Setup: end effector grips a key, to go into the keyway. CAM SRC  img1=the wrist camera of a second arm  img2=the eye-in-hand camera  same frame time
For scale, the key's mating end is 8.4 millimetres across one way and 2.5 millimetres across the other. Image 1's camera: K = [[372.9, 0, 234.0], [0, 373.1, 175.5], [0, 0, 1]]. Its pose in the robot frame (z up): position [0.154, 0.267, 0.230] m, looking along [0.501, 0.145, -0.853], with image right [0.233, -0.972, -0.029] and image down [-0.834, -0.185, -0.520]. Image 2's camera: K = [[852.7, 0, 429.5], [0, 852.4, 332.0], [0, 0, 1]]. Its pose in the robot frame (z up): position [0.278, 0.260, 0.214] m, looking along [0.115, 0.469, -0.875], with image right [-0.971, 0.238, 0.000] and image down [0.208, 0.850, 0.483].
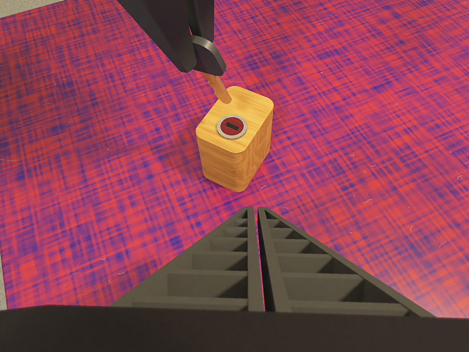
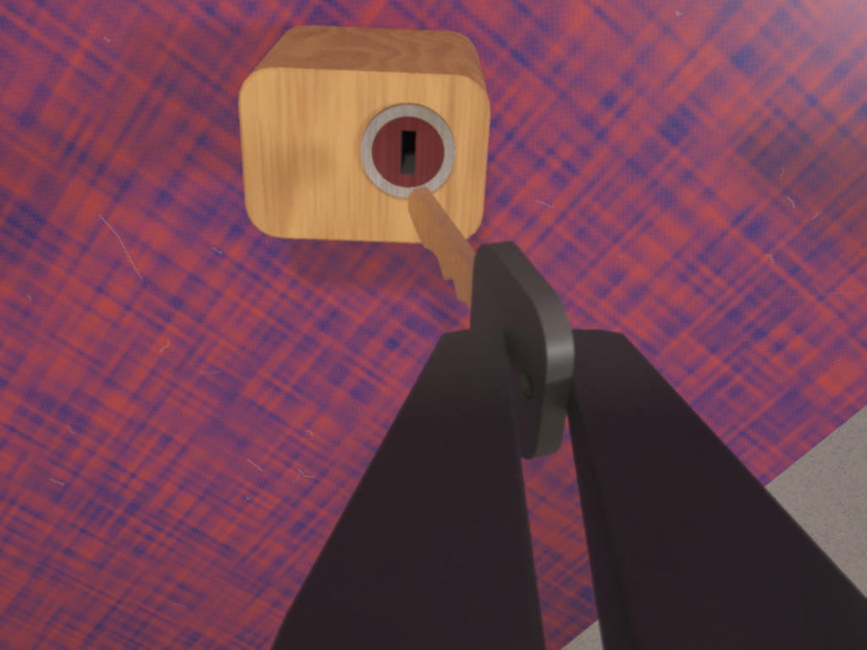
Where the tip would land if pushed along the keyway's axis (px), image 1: (227, 126)
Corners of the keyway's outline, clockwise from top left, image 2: (401, 130), (416, 130), (414, 174), (400, 174)
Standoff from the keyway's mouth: 22.5 mm
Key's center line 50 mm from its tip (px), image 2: (531, 371)
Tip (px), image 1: (226, 101)
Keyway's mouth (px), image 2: (408, 152)
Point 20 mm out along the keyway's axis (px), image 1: (230, 103)
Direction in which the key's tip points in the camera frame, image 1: [0.27, 0.29, 0.92]
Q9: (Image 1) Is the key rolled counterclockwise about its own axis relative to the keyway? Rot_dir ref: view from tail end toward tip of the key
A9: Yes
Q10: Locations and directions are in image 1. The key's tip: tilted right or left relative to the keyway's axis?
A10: Right
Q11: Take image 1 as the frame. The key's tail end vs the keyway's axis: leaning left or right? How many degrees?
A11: Left, 15°
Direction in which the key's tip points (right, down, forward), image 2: [-0.32, -0.56, 0.77]
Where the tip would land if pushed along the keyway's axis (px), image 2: (416, 162)
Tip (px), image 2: (414, 202)
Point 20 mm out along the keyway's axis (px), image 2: (405, 186)
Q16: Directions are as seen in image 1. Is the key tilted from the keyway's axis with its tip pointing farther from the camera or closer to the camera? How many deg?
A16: Farther, 13°
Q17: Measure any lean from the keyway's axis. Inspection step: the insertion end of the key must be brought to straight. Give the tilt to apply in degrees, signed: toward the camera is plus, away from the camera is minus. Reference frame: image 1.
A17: 13°
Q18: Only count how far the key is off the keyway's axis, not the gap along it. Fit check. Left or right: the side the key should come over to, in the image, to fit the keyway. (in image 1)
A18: Right
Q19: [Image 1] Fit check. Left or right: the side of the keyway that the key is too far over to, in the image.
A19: Left
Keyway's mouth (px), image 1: (232, 126)
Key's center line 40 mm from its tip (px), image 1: (200, 60)
